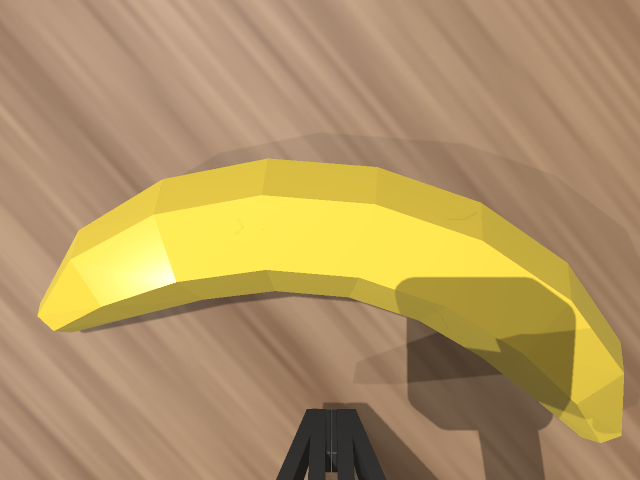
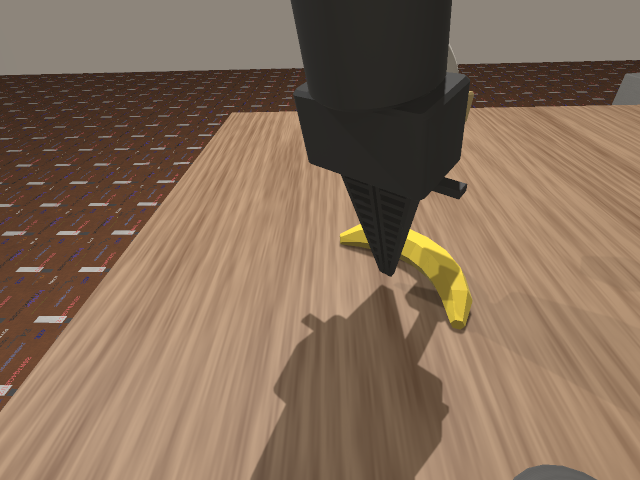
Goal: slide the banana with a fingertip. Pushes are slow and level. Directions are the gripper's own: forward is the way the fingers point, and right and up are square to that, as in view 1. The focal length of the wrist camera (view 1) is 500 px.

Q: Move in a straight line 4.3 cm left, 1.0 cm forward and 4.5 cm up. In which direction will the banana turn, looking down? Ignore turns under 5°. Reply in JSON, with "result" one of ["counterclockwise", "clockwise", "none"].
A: {"result": "clockwise"}
